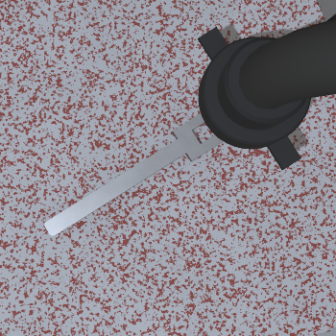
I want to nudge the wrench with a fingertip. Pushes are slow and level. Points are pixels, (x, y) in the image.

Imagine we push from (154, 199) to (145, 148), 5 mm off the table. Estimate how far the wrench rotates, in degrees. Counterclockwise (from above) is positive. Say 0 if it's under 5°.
11
